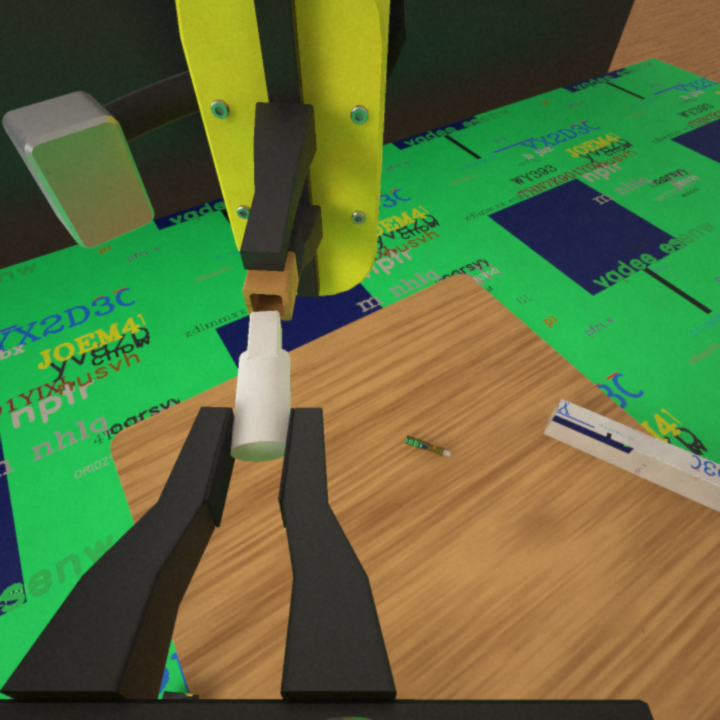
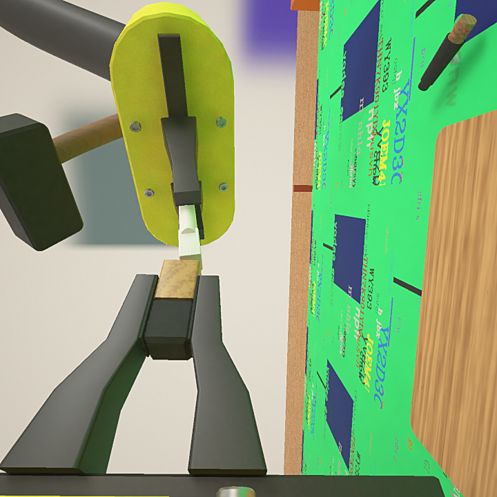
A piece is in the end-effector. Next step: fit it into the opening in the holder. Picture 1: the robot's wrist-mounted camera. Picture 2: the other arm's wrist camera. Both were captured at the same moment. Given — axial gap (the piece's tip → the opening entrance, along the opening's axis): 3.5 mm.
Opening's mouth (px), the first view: x=267, y=305
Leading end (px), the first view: x=266, y=321
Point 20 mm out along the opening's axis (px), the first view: x=251, y=376
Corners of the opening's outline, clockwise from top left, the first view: x=248, y=293, x=281, y=295, x=285, y=316, x=254, y=315
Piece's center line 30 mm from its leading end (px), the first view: x=262, y=422
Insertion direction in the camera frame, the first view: [0.06, -0.82, 0.57]
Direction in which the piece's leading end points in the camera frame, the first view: [-0.12, -0.69, 0.71]
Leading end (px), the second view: x=191, y=263
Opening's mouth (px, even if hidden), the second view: x=183, y=271
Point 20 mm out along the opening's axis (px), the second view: x=192, y=227
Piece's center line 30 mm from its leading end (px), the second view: x=187, y=216
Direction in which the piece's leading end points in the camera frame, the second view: [0.19, 0.55, -0.81]
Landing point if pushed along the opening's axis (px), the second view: x=189, y=272
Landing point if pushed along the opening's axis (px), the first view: x=268, y=310
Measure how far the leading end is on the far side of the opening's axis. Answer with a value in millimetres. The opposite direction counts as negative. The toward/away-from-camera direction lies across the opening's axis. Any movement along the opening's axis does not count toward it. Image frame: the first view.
1.7
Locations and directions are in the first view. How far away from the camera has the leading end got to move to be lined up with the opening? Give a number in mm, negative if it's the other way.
-1.7
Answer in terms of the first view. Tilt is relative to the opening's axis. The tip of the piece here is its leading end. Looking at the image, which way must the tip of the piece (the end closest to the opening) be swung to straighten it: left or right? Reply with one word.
right
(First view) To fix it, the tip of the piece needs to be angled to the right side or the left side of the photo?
It needs to be angled to the right side.
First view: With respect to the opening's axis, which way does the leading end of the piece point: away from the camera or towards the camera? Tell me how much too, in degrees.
Away, 14°
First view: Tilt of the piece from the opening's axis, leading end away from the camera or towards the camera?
Away
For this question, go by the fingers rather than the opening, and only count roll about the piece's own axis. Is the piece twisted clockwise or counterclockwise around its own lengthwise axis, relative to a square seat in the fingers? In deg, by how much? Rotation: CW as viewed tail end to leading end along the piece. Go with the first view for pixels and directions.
0°
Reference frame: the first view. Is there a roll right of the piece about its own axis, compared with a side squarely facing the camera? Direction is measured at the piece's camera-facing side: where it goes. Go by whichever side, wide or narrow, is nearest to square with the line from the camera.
No
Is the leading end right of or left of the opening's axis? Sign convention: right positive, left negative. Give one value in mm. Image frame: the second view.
1.8
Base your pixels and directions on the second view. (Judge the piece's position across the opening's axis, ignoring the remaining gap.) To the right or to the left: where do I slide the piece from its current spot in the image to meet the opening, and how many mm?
To the left, 1.8 mm
